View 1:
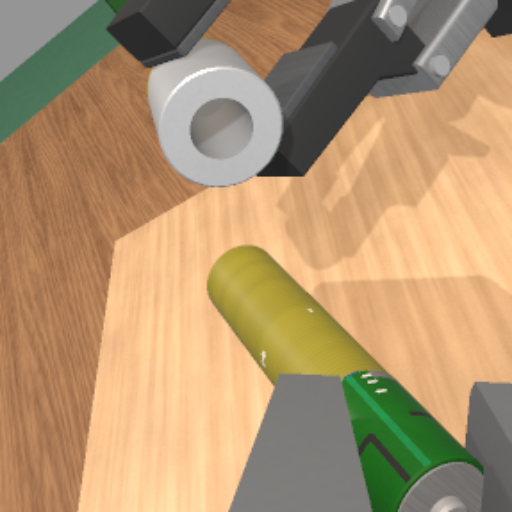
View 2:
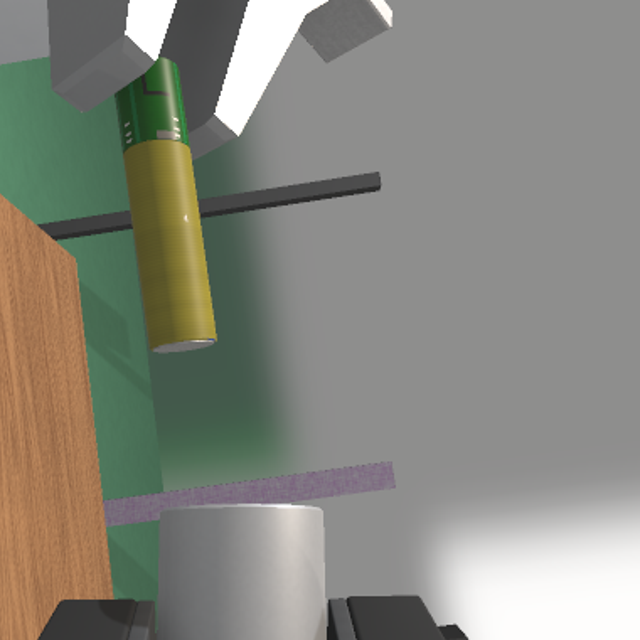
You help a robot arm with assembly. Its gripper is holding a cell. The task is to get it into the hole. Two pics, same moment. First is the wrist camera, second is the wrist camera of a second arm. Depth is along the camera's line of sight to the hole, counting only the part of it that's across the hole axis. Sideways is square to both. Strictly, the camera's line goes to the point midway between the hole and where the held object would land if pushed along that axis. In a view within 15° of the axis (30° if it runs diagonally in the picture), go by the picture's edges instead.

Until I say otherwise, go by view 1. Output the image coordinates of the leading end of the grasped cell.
(240, 278)
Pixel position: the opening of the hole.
(221, 128)
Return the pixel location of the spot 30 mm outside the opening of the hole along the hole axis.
(259, 197)
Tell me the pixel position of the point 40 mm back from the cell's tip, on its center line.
(414, 479)
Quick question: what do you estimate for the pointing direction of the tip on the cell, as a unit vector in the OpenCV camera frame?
[-0.33, -0.22, 0.92]
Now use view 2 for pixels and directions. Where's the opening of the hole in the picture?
(242, 509)
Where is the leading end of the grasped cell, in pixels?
(183, 347)
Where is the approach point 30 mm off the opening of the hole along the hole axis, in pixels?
(241, 297)
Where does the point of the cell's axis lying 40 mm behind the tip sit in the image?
(148, 96)
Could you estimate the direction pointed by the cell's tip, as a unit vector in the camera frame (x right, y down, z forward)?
[0.14, 0.99, -0.04]
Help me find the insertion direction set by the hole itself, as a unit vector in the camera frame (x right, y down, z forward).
[0.01, 0.98, -0.21]
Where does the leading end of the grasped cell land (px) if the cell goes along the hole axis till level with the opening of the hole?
(180, 515)
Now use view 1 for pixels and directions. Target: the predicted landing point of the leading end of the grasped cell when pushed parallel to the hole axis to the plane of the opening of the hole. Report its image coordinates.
(212, 205)
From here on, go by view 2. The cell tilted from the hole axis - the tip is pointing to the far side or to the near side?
Far side
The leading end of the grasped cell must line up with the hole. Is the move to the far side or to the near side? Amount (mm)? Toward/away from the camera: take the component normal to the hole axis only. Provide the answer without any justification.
Near side, 11.2 mm
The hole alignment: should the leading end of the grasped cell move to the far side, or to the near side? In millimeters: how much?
Near side, 11.2 mm
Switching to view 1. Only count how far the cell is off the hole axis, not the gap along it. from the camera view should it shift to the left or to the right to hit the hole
to the right
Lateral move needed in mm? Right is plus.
7.0 mm
